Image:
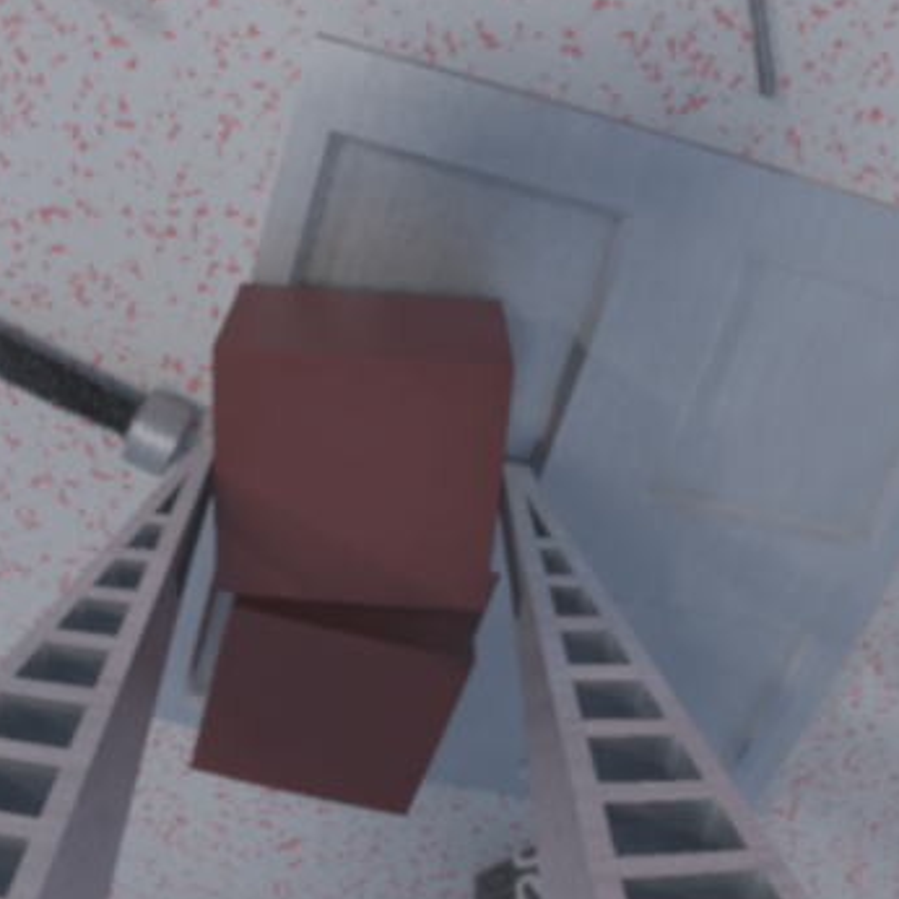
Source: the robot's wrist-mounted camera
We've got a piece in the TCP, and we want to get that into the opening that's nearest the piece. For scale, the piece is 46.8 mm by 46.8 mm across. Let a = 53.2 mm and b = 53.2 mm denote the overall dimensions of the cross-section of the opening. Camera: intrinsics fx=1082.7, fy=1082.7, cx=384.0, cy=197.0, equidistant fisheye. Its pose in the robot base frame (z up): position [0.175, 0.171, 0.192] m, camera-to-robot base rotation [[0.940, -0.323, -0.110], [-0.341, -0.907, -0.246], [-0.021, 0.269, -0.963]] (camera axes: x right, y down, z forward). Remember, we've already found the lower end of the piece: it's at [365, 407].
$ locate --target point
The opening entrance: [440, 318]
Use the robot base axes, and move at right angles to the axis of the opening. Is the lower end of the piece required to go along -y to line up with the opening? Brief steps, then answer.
Move right ≈ 13.8 mm, along [0.94, -0.35, 0.00]
Move to the far side ≈ -17.0 mm, along [-0.35, -0.94, 0.00]
y: 13.8 × -0.35 + -17.0 × -0.94 = 11.1 mm
Answer: no
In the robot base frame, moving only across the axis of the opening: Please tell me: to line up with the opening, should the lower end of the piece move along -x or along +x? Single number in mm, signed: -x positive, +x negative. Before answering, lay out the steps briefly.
Move right ≈ 13.8 mm, along [0.94, -0.35, 0.00]
Move to the far side ≈ -17.0 mm, along [-0.35, -0.94, 0.00]
x: 13.8 × 0.94 + -17.0 × -0.35 = 18.9 mm
Answer: -18.9
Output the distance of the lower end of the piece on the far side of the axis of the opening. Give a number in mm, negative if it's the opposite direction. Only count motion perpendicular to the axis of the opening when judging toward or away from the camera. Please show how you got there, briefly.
Leading end at [365, 407], opening at [440, 318]
Gap along the axis ≈ 3.1 mm
Pushed straight in, it lands at [365, 400]
Its miss has a component of 82.9 px to the far side
Scale that way ≈ 4.89 px/mm
Offset = 82.9 / 4.89 = 17.0 mm
Answer: 17.0
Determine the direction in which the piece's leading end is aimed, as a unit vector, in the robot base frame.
[0.01, -0.01, -1.00]
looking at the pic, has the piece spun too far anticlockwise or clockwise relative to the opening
anticlockwise
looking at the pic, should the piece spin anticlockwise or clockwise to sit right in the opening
clockwise
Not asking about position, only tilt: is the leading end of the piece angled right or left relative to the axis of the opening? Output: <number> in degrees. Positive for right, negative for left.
1
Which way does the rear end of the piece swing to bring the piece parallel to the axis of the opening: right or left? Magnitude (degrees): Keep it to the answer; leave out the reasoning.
1° right
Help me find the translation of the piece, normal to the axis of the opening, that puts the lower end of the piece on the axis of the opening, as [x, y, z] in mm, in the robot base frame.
[18.8, 11.1, 0.0]
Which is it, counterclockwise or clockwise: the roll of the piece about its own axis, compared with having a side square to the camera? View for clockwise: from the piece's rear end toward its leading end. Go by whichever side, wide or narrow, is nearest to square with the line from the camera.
counterclockwise
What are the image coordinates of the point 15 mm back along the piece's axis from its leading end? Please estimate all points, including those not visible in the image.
[360, 445]
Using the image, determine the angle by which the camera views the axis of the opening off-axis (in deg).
22
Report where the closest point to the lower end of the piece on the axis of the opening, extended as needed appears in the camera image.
[441, 324]
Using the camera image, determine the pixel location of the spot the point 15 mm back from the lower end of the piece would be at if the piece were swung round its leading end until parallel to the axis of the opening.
[361, 446]
